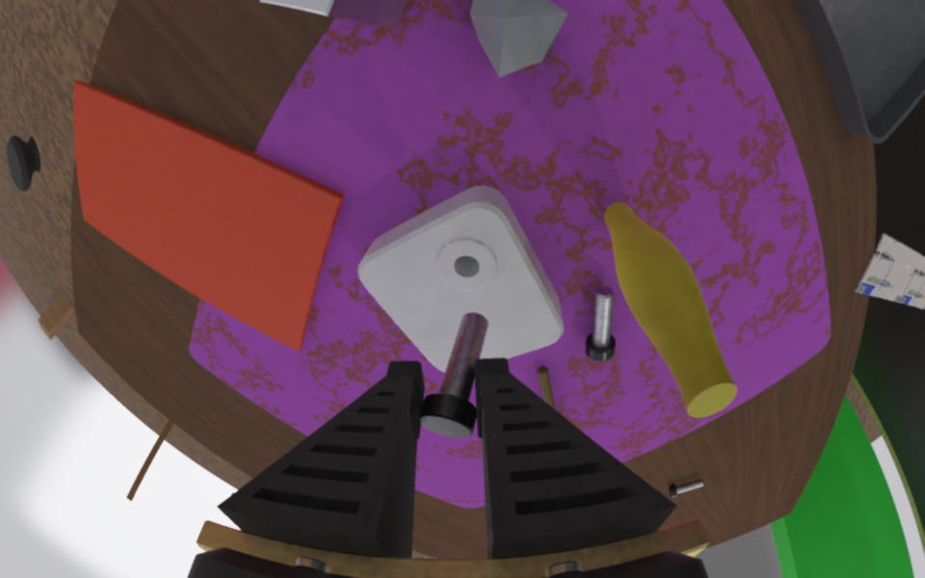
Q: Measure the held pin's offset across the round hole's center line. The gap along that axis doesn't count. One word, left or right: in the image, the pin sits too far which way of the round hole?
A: right
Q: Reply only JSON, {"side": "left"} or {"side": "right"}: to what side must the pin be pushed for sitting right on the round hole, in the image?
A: {"side": "left"}
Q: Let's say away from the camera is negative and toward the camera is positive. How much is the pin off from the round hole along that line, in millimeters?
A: -3.4 mm
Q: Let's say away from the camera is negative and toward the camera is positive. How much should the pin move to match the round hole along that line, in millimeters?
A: +3.4 mm
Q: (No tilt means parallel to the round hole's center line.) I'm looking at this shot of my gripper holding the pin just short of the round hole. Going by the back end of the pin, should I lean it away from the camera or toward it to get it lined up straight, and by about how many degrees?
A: Toward the camera, 11°
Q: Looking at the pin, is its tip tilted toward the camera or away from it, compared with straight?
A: toward
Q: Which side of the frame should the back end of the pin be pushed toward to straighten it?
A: Right
